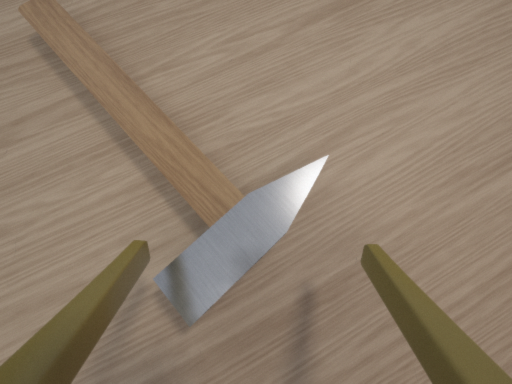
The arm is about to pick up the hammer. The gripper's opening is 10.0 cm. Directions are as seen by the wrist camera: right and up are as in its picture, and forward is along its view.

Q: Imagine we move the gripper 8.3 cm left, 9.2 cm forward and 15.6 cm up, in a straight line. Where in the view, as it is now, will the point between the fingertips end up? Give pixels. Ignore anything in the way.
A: [157, 41]

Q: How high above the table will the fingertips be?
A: 1.2 cm

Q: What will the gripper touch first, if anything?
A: The hammer

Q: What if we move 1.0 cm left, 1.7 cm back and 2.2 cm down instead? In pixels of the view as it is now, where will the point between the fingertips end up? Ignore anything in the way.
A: [230, 316]

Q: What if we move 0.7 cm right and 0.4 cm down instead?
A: [270, 259]

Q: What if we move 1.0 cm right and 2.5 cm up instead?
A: [276, 198]

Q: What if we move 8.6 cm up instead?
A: [255, 68]
